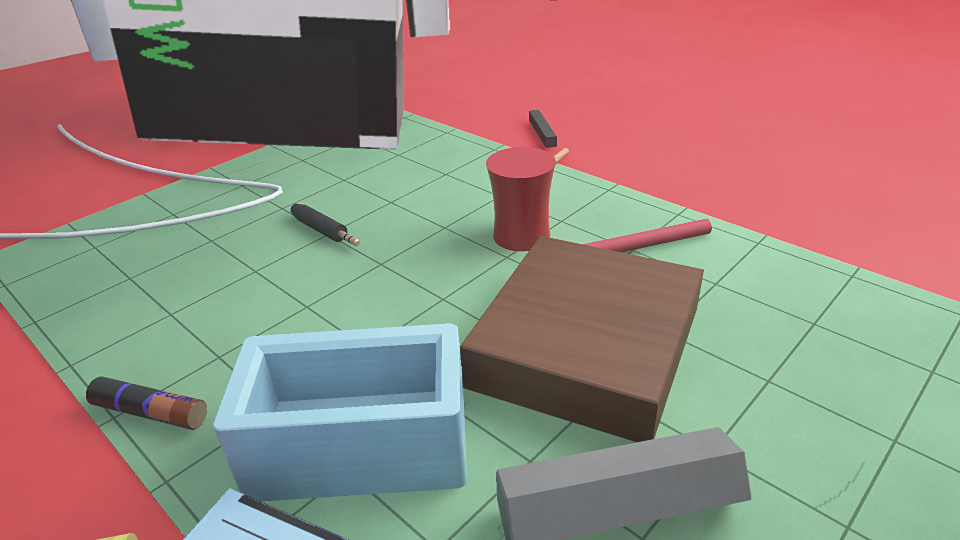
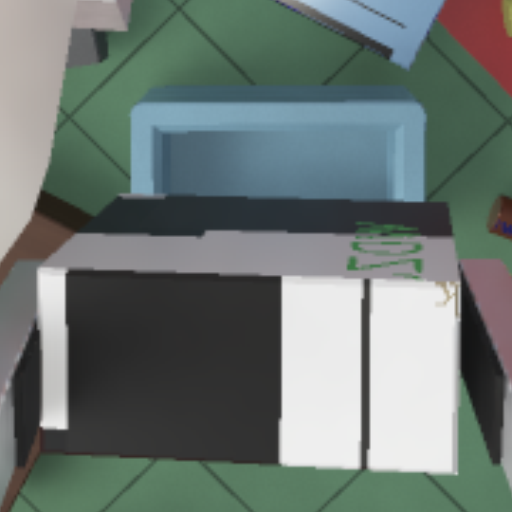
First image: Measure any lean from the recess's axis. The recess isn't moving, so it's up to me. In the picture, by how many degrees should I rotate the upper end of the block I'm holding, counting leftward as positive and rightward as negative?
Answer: 6°

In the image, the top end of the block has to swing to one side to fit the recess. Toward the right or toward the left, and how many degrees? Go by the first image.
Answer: Toward the left, 6°

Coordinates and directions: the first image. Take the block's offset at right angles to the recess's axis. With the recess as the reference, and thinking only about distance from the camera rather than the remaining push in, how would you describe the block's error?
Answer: Closer to the camera than the target

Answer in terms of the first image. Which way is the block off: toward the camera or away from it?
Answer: Toward the camera, 2.2 mm.

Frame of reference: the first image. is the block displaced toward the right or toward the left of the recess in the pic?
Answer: toward the left

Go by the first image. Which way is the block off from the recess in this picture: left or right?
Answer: left
